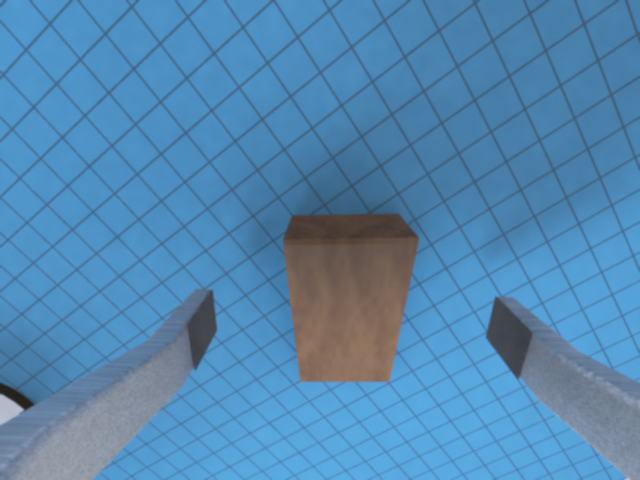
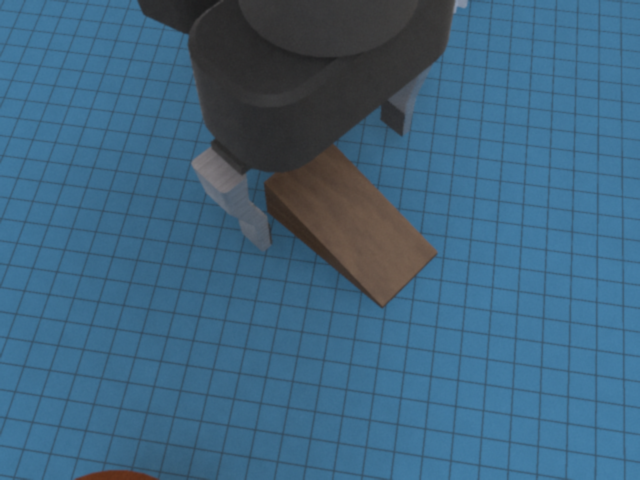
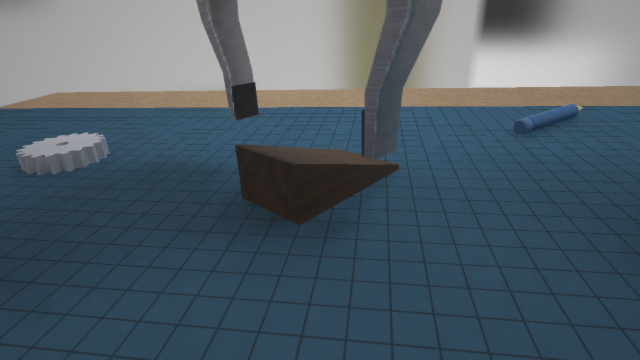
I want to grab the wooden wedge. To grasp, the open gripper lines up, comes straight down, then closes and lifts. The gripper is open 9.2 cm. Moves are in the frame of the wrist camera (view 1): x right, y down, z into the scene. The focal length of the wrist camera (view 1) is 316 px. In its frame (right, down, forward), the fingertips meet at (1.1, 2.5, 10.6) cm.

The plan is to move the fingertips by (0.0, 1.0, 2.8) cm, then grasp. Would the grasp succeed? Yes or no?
Yes

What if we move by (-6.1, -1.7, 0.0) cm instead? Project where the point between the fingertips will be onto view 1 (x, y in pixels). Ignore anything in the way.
(170, 263)

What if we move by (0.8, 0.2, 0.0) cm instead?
(377, 318)

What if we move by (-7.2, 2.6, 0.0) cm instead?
(136, 391)

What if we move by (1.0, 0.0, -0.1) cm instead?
(383, 314)

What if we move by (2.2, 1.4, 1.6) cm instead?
(404, 341)
